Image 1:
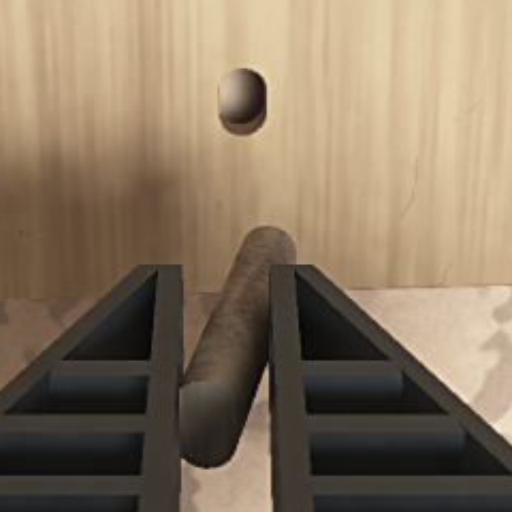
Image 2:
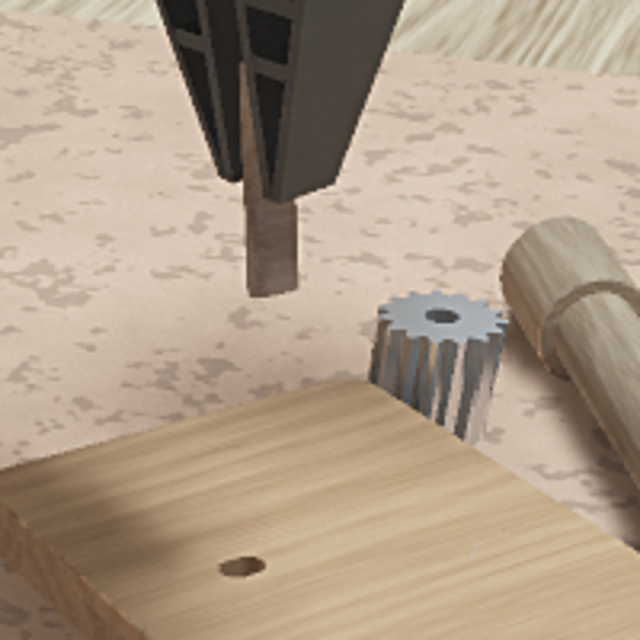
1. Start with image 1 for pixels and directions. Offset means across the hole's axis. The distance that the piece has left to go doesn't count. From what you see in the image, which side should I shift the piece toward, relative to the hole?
The right

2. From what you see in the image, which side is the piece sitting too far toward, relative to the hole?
The left

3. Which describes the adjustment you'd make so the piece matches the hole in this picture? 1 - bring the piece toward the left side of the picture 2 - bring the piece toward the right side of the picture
2

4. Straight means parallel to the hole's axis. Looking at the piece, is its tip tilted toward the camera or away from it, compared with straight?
away

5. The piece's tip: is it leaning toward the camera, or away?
away

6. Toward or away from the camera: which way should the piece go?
Away from the camera

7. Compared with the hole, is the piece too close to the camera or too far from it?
Too close

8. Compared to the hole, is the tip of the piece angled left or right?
Right.

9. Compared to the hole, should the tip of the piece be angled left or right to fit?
Left.
